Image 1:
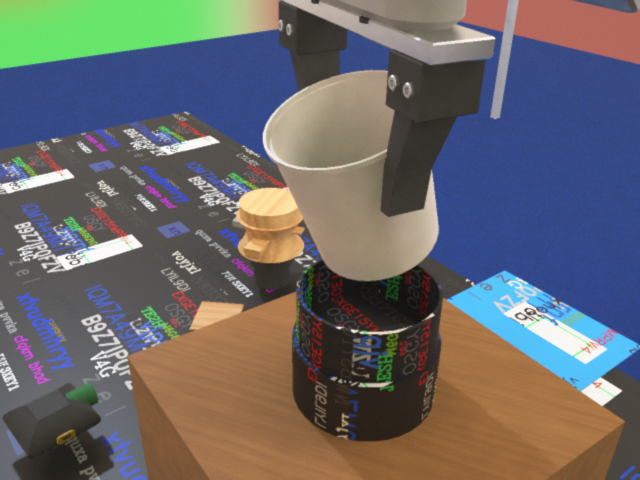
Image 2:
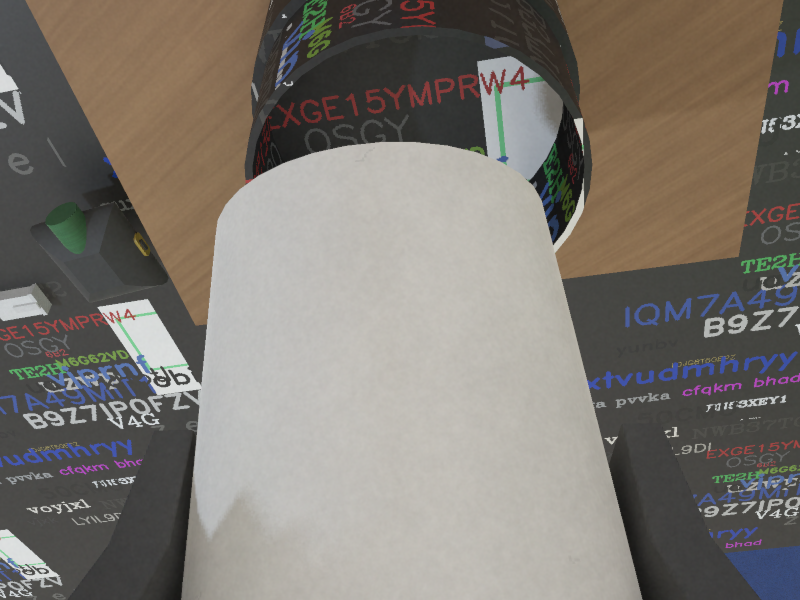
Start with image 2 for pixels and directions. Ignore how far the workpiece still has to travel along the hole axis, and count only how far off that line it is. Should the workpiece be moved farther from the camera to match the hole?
Yes
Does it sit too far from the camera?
No.
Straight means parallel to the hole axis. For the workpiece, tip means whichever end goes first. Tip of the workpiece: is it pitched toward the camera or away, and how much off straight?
Toward, 20°
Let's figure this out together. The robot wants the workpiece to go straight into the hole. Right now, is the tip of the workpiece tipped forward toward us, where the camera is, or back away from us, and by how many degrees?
Forward toward us, 20 degrees.
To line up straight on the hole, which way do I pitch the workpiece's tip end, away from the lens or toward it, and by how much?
Away from the lens, 20°
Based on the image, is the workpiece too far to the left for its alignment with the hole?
Yes
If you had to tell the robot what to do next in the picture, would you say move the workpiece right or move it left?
I'd say move it right.
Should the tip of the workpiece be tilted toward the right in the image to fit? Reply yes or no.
yes
